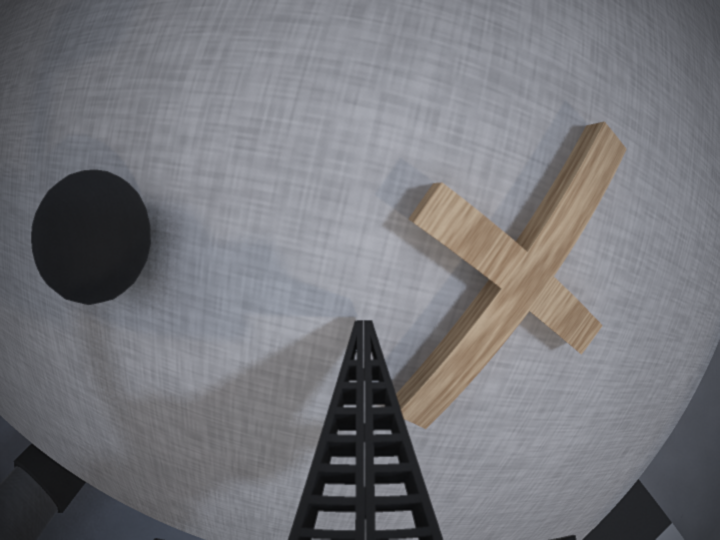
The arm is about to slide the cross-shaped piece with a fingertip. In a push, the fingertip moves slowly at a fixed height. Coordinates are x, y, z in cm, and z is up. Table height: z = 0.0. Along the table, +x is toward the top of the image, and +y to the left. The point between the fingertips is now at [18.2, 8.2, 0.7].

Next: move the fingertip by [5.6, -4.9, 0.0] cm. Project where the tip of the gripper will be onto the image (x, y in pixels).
[491, 185]

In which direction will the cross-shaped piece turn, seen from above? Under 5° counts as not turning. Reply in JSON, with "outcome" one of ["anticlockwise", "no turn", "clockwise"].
{"outcome": "clockwise"}

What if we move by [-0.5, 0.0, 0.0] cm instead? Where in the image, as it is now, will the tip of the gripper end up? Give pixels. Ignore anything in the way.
[363, 337]

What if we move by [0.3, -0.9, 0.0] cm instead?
[385, 318]
